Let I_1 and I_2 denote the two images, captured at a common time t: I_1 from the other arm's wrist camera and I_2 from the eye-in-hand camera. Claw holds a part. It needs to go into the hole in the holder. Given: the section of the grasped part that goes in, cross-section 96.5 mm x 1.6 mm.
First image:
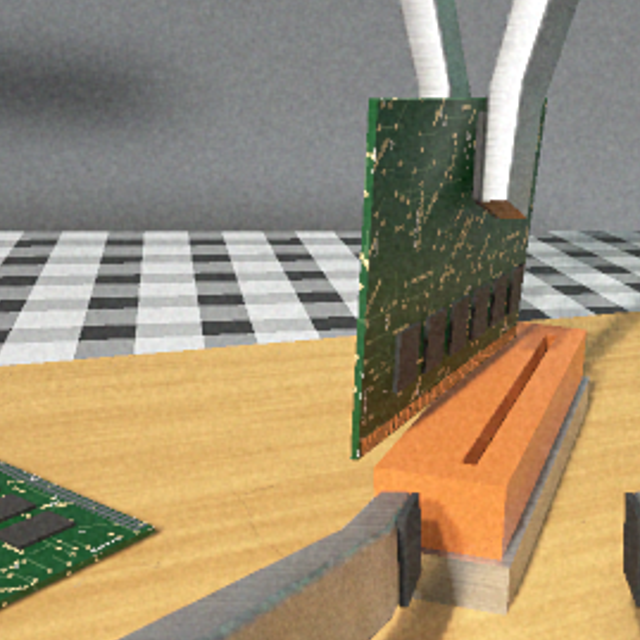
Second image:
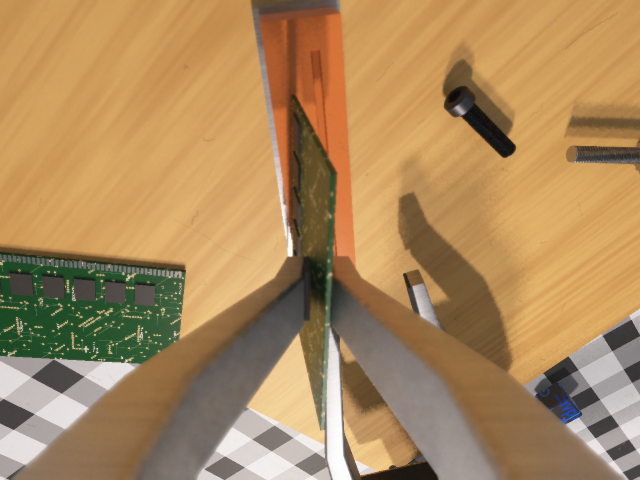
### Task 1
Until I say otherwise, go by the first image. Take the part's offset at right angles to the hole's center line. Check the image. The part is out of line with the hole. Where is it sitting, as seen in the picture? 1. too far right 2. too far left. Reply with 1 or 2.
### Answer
2
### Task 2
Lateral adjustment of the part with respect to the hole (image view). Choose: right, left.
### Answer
Right
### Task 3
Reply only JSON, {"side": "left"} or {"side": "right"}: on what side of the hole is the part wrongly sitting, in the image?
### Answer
{"side": "left"}
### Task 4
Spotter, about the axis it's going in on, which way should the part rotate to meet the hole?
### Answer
Counterclockwise
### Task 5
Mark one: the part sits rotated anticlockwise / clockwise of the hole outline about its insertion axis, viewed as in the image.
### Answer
clockwise
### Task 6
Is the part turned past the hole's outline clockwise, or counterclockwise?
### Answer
clockwise
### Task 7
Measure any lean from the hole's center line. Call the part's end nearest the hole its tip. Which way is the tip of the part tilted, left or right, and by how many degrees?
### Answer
Left, 4 degrees
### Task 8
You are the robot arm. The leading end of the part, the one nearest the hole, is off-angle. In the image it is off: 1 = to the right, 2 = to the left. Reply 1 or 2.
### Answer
2
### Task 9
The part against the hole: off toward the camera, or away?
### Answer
toward the camera
